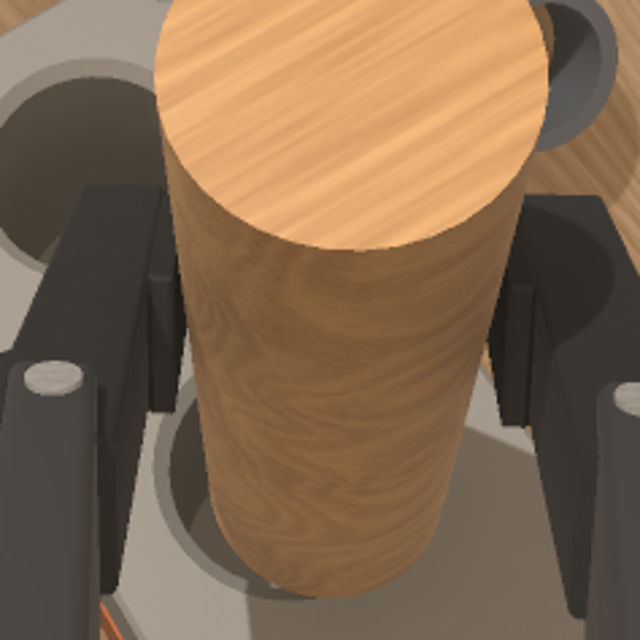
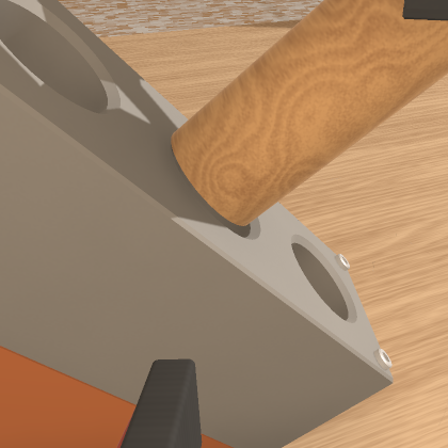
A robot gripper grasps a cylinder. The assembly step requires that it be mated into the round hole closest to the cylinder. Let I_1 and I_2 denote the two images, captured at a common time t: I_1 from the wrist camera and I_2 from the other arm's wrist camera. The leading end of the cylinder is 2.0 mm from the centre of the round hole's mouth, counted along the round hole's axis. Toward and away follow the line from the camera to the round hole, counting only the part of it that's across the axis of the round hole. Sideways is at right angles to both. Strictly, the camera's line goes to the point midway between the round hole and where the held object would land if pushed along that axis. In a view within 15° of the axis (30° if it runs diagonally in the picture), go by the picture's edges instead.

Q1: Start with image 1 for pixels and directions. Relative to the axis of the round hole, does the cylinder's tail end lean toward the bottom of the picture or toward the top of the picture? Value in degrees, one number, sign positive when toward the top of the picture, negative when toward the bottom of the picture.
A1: 1
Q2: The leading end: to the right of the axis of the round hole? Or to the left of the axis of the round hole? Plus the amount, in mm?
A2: right, 4.9 mm
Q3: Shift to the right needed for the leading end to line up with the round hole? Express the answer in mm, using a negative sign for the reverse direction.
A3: -4.9
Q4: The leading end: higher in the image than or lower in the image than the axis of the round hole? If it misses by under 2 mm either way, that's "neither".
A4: lower
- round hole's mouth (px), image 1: [285, 466]
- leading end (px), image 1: [325, 480]
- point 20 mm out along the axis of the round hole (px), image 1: [285, 421]
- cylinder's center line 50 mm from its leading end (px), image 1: [333, 344]
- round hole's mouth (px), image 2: [218, 187]
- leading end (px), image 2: [212, 178]
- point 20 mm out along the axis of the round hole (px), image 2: [275, 139]
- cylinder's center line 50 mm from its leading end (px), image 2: [377, 44]
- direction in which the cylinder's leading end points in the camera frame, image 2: [-0.77, 0.55, 0.33]
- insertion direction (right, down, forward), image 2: [-0.75, 0.57, 0.34]
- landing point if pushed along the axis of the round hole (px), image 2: [207, 183]
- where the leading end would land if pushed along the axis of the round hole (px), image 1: [325, 484]
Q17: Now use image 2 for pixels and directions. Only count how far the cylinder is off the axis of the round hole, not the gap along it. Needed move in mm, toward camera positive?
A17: -4.9 mm
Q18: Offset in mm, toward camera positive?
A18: 4.9 mm
